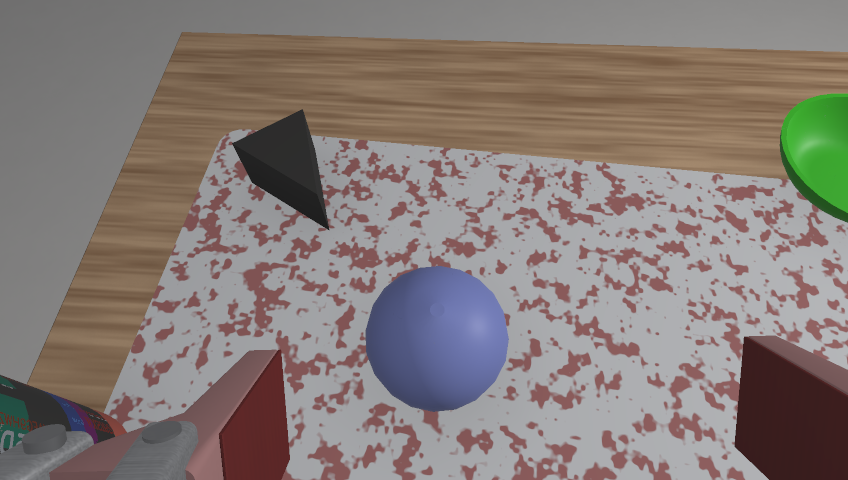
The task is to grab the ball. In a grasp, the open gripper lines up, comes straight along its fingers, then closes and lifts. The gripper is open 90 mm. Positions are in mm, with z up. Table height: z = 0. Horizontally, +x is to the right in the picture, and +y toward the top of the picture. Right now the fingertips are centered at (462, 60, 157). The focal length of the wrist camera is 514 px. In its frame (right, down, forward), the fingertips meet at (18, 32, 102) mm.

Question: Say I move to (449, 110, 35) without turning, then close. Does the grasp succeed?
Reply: Yes.
